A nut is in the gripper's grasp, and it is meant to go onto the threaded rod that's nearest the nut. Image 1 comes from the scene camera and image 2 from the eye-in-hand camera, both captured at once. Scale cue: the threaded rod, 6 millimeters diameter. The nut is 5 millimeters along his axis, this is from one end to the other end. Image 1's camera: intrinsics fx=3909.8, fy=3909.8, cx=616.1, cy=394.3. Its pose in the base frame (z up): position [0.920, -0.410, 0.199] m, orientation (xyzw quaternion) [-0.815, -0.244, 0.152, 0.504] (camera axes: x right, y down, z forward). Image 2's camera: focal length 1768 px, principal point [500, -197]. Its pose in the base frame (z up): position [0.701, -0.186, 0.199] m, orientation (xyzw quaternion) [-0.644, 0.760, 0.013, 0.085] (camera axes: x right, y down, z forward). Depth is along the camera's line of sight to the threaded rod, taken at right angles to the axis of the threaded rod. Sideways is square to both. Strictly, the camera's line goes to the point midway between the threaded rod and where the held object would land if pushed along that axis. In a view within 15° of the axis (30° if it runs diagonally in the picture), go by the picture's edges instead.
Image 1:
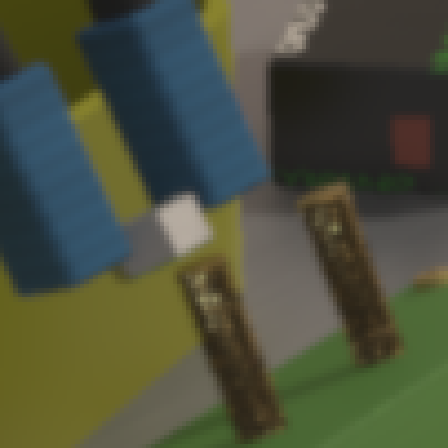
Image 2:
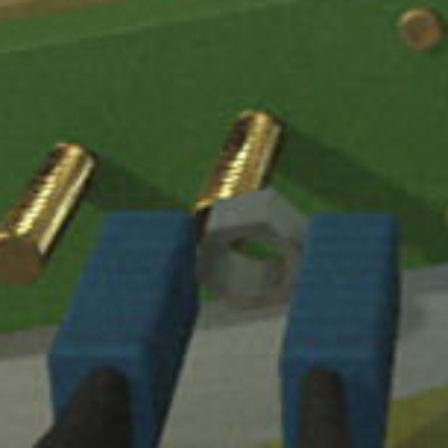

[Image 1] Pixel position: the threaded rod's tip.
[199, 263]
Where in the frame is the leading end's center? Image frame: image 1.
[165, 261]
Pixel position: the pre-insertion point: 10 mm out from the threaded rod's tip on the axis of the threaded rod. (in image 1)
[165, 171]
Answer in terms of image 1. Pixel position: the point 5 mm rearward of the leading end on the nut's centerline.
[143, 217]
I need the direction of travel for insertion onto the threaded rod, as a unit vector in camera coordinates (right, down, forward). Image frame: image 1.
[0.32, 0.92, 0.23]
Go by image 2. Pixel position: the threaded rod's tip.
[218, 227]
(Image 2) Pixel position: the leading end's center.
[258, 231]
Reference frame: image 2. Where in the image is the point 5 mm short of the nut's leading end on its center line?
[249, 266]
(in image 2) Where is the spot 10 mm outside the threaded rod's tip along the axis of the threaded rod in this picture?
[193, 285]
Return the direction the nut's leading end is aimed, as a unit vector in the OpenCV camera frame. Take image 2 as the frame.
[0.03, -0.42, 0.91]
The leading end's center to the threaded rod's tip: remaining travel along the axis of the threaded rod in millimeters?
1.9 mm
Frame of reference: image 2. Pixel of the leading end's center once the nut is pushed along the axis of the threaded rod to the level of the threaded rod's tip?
[262, 221]
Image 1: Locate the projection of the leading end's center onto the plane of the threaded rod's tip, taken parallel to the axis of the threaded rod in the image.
[172, 278]
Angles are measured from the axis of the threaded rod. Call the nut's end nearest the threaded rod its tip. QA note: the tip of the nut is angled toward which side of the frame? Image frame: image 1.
Right
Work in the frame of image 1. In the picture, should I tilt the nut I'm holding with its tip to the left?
Yes
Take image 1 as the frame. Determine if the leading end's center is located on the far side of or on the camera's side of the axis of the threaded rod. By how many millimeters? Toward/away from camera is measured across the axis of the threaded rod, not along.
Camera's side, 3.0 mm
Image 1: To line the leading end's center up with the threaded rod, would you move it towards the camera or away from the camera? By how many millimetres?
Away, 3.0 mm
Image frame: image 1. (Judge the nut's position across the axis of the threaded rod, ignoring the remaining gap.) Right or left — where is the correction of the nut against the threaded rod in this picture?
Right
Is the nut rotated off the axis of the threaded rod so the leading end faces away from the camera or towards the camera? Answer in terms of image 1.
Towards
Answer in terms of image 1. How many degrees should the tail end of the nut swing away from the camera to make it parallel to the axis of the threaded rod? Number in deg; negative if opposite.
-5
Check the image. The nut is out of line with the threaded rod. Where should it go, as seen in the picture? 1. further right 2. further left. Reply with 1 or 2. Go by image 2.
2
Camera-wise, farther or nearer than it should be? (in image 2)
Nearer
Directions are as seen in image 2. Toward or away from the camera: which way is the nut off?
Toward the camera
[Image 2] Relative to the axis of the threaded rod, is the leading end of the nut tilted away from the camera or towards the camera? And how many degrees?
Towards, 6°
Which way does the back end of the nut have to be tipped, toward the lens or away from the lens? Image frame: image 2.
Toward the lens
